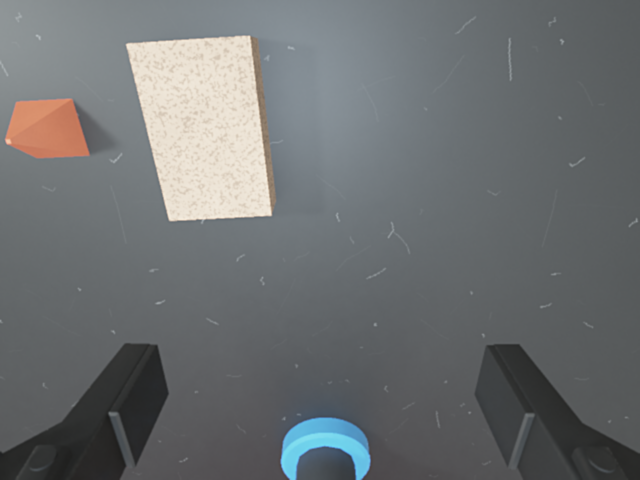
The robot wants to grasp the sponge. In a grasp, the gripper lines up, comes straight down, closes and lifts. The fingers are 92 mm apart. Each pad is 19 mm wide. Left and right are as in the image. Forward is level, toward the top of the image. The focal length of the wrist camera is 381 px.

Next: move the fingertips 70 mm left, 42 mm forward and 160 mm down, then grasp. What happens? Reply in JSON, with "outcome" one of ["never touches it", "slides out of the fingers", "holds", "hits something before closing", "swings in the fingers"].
{"outcome": "holds"}

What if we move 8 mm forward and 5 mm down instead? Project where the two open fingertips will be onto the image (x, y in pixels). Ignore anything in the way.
(165, 337) and (478, 337)

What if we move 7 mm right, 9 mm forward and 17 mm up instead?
(157, 393) and (540, 394)

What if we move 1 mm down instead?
(165, 367) and (478, 367)

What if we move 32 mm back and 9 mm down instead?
(190, 418) and (452, 419)

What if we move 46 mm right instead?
(320, 369) and (636, 370)

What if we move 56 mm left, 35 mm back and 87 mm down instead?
(131, 298) and (301, 298)

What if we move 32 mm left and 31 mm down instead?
(108, 305) and (358, 306)

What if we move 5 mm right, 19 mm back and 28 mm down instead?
(214, 353) and (456, 353)
